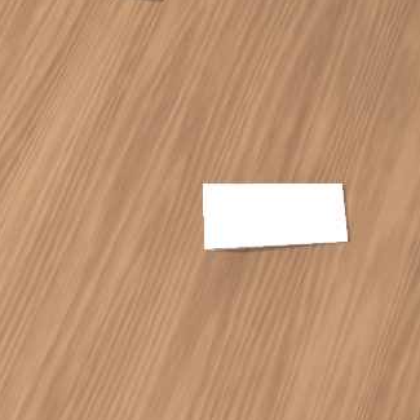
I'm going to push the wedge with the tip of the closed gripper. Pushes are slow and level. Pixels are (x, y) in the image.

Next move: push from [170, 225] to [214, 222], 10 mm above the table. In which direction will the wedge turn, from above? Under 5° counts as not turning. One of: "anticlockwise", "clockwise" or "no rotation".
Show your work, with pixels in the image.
In the image, it goes mostly right.
The center of mass is at [259, 216].
The push's line passes through the center of mass.
Pushing right, through the center of mass, slides it with almost no turn.
Answer: no rotation
